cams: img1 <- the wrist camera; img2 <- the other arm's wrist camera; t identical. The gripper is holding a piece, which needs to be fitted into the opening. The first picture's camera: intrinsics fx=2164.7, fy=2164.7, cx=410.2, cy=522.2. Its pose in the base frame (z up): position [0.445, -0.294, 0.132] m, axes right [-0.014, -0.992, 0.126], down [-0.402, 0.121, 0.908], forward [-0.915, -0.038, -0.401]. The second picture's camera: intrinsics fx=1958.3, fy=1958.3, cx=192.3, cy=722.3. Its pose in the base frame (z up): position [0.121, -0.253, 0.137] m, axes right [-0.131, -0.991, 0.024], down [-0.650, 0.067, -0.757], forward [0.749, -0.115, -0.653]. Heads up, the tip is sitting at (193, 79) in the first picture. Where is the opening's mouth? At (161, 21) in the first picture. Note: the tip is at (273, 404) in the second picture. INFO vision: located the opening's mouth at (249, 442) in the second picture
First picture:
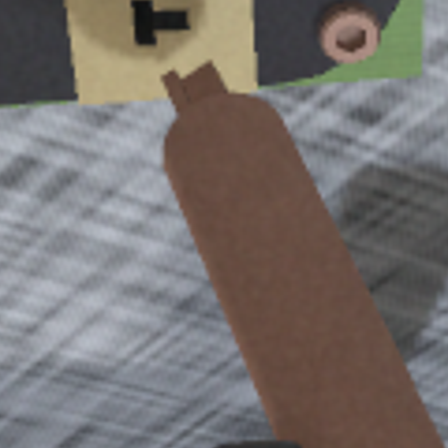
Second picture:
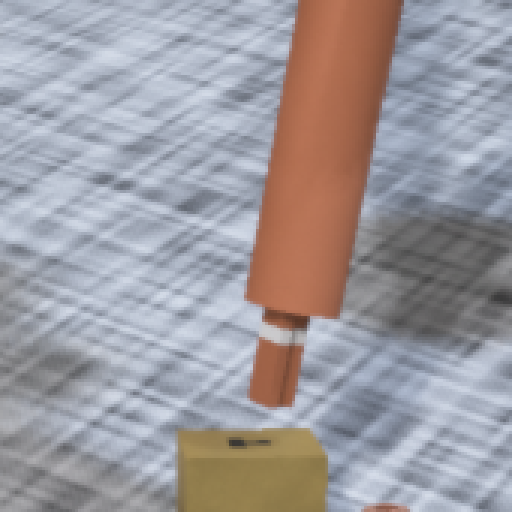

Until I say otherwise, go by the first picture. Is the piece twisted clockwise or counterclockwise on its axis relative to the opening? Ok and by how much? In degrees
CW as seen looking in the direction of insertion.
27° counterclockwise
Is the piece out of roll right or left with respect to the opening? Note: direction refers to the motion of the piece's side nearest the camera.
left
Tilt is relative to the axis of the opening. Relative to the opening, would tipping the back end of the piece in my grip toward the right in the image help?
No
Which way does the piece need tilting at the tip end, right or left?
Right
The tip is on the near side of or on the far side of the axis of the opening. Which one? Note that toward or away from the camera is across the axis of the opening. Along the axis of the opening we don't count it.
far side
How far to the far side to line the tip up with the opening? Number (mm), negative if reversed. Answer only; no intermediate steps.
-3
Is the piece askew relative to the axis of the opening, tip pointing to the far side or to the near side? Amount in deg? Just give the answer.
0°
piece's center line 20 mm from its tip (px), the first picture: (258, 220)
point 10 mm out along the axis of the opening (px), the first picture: (168, 89)
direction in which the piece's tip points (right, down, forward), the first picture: [-0.31, -0.67, 0.67]
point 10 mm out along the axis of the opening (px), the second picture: (250, 349)
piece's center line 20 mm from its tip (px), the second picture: (309, 214)
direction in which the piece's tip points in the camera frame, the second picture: [-0.18, 0.93, 0.32]
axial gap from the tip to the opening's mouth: 5 mm
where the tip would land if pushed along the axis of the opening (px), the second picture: (272, 447)
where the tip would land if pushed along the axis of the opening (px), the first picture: (190, 48)
